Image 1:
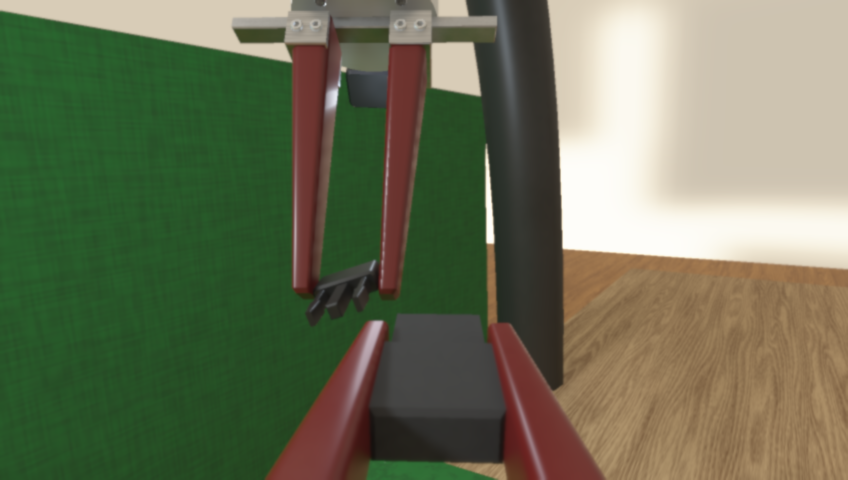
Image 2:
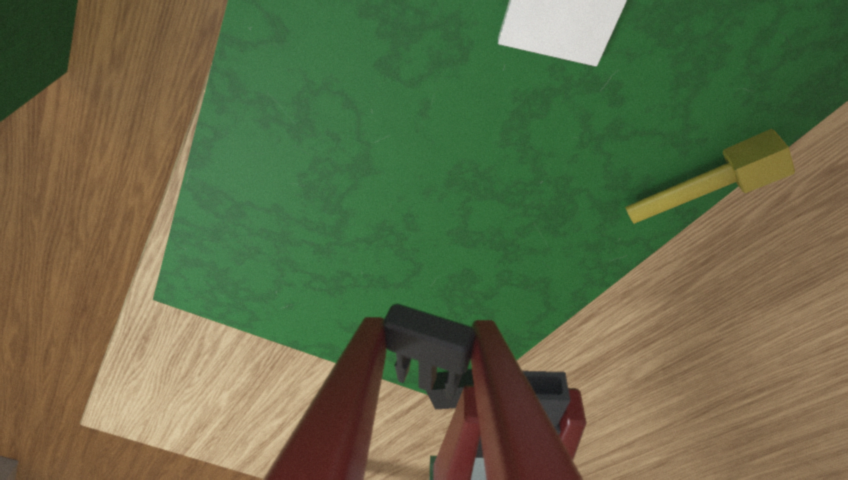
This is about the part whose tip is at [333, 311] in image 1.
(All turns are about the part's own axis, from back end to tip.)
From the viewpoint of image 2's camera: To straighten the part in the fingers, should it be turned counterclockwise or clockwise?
Counterclockwise
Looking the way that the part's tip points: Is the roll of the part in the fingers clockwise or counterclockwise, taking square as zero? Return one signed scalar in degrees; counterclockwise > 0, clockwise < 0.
-19
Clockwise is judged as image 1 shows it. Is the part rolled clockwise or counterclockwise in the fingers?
Counterclockwise
